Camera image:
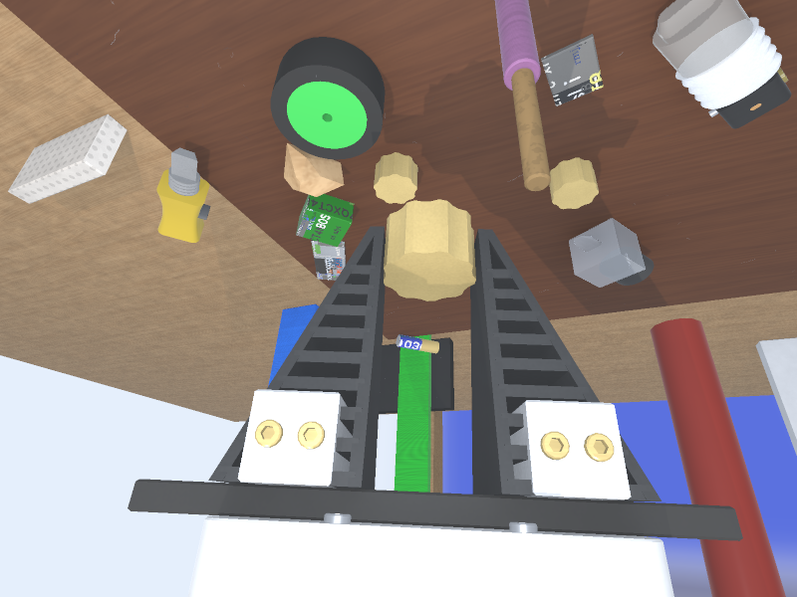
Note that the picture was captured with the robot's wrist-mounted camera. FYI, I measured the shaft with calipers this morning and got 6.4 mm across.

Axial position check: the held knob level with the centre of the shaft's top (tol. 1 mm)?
Yes

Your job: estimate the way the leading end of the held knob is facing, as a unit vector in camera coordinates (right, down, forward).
[0.04, -0.87, 0.49]

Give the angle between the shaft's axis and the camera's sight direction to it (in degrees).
49 deg

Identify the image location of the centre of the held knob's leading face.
[429, 228]

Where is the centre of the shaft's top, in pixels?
[537, 184]

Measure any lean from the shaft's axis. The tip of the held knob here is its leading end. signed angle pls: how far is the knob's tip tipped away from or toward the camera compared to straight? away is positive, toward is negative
+2°

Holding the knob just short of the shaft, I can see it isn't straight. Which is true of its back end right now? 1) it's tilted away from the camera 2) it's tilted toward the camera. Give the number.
2

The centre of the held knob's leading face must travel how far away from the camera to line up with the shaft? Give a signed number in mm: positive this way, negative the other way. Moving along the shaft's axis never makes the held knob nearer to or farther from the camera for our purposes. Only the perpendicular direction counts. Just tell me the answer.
-13.3

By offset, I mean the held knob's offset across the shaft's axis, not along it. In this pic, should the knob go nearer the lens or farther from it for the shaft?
Nearer

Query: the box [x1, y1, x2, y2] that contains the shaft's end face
[527, 176, 548, 191]

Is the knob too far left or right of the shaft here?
left

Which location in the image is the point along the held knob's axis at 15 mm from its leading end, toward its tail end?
[428, 271]
